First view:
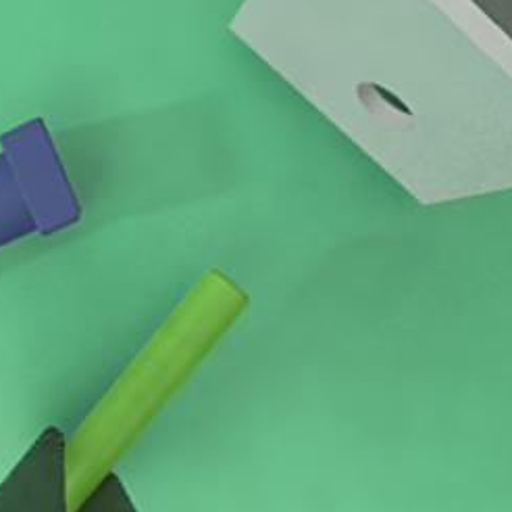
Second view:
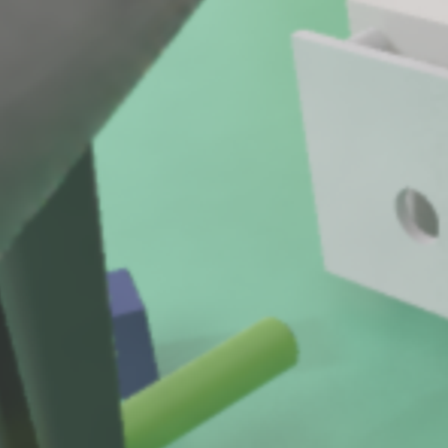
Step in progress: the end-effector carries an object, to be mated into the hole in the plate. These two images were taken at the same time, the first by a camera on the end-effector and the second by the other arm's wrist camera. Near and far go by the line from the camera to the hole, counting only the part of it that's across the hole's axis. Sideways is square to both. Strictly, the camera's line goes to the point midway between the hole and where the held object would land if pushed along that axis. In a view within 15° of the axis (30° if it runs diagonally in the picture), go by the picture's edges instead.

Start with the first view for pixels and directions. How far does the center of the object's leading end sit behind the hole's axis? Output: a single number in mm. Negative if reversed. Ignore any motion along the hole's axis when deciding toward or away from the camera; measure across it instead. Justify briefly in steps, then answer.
The first view: tip at (230, 283), hole at (385, 107)
The second view: tip at (282, 340), hole at (417, 216)
Let g be the gap along the axis, d the offset away from the first view's camera, and s the offset to the right in the first view
s ≈ -1.2 mm
In the first view it looks 33.8 mm out along the axis: 0.93 g + 0.37 d = 33.8
In the second view it looks 6.2 mm across the axis (down is positive): 0.9 d + 0.43 s = 6.2
Solving: g = 33.4 mm, d = 7.5 mm
So: 7.5
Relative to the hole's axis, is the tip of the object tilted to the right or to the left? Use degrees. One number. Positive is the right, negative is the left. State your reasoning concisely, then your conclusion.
Tip at (230, 283)
30 mm back along its center line: (118, 420)
If it were straight, that would be at (118, 420)
The difference has a component of 0.2 px to the left
At about 5.68 px/mm, that's 0.2 / 5.68 = 0.0 mm
Its tail end leans asin(0.0 / 30) = 0° that way
So: 0
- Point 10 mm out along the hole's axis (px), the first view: (340, 162)
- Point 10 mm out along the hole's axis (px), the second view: (376, 240)
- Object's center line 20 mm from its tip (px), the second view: (189, 397)
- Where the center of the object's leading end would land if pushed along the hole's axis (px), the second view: (422, 255)
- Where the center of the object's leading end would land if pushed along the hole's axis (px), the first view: (366, 118)
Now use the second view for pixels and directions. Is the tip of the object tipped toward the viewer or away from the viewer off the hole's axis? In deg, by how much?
0°
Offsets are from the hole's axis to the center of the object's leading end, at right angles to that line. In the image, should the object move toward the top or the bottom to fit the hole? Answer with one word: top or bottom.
top
